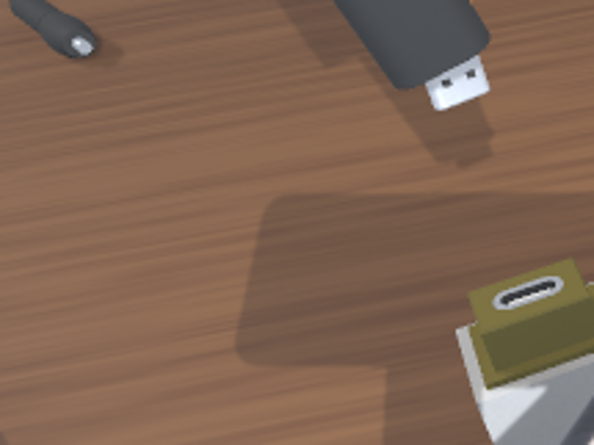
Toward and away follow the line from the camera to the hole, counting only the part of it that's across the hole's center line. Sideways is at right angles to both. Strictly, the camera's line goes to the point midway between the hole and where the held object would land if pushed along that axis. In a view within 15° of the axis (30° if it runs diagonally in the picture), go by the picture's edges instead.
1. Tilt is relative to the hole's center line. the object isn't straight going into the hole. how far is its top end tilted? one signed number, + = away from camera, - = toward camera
+9.9°

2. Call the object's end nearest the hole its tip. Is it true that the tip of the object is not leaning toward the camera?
No

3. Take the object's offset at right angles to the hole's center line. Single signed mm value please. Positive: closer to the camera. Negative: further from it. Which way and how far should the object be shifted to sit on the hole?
9

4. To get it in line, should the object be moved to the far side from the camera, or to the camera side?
To the camera side, 9 mm.
